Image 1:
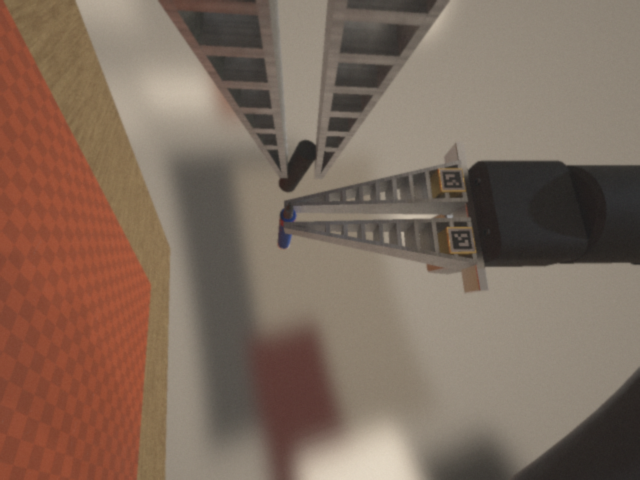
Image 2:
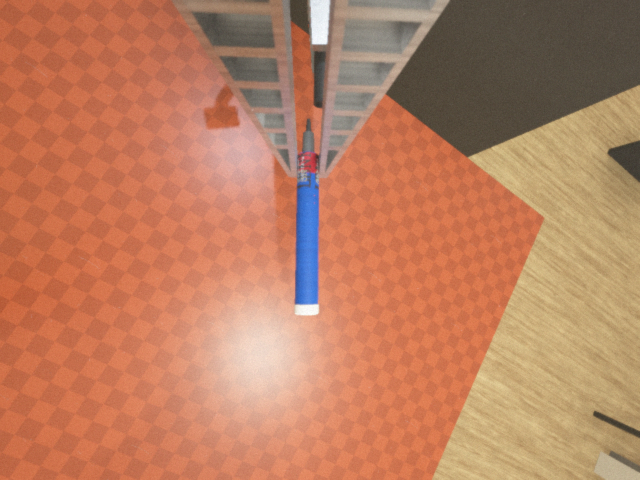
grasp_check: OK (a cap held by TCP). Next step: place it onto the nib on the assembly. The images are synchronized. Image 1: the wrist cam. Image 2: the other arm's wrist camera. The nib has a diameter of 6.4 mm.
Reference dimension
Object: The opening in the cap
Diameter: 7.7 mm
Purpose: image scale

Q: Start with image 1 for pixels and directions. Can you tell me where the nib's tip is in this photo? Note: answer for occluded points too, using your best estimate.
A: (289,203)
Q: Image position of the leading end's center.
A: (287,184)
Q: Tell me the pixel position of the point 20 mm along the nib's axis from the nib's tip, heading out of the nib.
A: (292,188)
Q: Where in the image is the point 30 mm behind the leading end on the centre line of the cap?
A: (303,157)
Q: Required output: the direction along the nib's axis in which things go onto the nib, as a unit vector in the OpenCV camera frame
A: [-0.16, 0.26, 0.95]
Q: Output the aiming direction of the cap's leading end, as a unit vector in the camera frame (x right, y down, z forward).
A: [-0.36, 0.26, 0.90]
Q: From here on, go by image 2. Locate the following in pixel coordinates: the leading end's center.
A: (323,105)
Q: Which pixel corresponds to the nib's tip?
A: (308,119)
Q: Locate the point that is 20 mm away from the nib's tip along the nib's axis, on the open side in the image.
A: (309,83)
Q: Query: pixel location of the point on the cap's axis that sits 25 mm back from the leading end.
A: (324,55)
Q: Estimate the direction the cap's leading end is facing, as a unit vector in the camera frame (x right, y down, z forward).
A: [-0.02, 1.00, 0.08]
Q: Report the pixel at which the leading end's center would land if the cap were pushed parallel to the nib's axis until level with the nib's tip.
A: (323,122)
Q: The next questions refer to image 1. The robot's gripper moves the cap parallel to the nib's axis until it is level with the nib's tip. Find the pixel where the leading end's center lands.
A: (286,191)
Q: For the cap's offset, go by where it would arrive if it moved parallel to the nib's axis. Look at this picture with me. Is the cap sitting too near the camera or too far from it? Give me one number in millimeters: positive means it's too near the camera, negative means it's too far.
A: -7.2 mm
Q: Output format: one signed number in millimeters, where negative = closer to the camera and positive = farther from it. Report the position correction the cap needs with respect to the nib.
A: -7.2
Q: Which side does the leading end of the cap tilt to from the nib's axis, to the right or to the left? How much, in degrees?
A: left, 11.9°
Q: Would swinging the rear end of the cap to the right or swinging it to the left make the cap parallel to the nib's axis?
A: left
